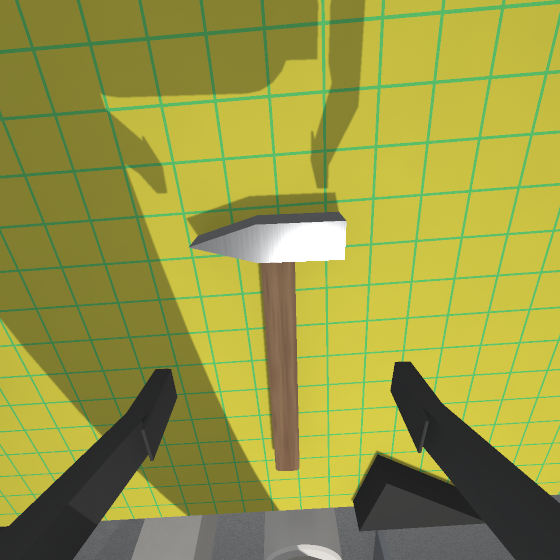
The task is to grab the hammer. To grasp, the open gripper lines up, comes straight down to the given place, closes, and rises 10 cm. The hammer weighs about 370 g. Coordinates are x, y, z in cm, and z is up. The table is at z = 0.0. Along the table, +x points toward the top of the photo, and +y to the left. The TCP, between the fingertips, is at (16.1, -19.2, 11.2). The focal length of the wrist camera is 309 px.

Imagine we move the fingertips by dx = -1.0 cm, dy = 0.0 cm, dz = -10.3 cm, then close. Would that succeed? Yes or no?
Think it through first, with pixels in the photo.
Open fingertips: (221, 285) and (338, 281)
Their height above the table: 0.9 cm
Way in: clear.
The fingers overlap it by 0.9 cm from their tips.
Width at the pads: 2.0 cm
Once gripped, the pads press on it head-on.
Weight: about 370 g
Center of mass: (282, 258), 1.9 cm horizontally from the middle of where it's gripped
The pads can hold that.
Answer: Yes

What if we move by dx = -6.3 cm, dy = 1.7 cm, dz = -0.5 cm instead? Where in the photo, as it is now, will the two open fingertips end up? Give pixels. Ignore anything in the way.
(160, 478) and (331, 473)

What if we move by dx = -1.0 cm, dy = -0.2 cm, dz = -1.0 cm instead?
(189, 384) and (384, 378)

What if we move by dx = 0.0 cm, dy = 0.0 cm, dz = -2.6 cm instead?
(191, 341) and (372, 335)

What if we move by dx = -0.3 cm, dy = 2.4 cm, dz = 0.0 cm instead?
(111, 390) and (326, 383)

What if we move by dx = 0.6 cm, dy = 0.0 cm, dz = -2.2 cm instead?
(188, 335) and (376, 329)

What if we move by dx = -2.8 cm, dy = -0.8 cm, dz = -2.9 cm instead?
(217, 383) and (380, 378)

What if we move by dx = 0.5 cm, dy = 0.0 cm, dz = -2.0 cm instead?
(186, 340) and (377, 334)

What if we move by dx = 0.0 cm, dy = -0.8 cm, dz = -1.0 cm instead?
(203, 364) and (404, 358)
